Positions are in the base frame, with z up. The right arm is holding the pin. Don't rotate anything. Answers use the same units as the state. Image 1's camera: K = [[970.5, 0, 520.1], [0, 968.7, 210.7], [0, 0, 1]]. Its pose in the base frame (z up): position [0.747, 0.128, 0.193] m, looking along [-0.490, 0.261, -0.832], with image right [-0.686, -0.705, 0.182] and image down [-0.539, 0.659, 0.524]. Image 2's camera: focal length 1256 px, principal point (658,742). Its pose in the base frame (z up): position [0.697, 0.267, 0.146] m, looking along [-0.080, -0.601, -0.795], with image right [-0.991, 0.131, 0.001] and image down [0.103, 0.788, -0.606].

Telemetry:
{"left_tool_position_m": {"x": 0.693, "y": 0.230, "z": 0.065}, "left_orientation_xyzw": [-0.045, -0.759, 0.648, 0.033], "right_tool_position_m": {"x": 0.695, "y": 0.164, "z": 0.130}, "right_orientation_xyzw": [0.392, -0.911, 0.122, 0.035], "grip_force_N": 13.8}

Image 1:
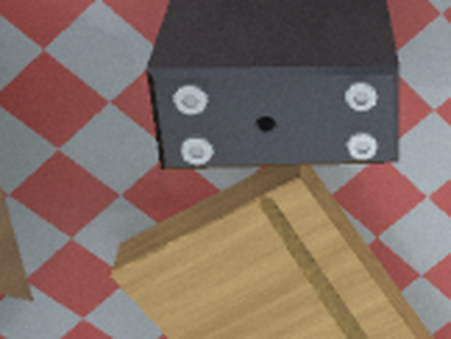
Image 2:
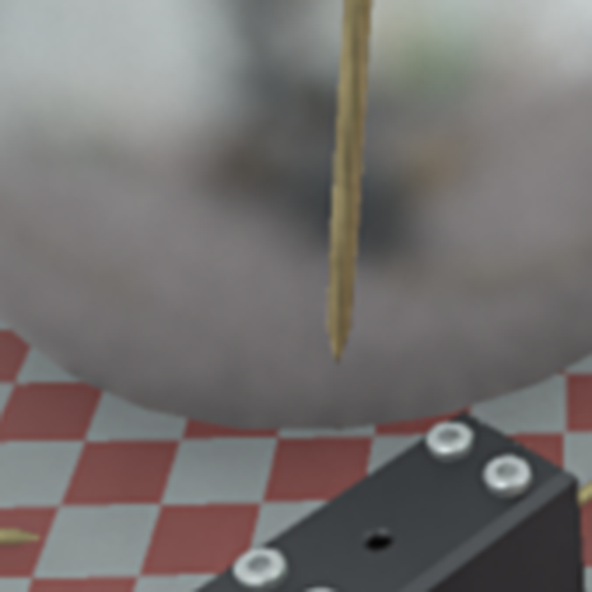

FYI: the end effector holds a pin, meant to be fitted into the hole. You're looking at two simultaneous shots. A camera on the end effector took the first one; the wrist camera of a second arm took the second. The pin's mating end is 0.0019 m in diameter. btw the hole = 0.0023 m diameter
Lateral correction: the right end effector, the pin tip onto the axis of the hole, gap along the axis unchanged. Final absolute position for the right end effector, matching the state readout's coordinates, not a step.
{"x": 0.695, "y": 0.164, "z": 0.130}

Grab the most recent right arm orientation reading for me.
[0.392, -0.911, 0.122, 0.035]
